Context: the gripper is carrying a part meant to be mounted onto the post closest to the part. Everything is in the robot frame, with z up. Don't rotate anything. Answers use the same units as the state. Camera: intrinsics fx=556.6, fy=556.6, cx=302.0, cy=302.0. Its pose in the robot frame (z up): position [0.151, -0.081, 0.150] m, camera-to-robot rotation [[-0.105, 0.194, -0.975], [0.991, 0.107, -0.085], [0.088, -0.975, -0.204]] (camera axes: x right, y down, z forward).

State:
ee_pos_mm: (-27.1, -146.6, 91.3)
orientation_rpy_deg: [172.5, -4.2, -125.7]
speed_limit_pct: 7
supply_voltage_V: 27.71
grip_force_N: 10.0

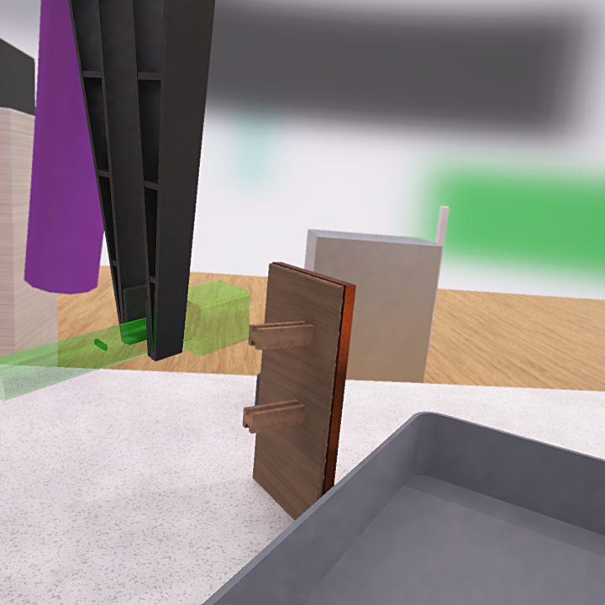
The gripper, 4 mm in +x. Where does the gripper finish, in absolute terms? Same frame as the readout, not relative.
(-23.1, -146.6, 91.3)
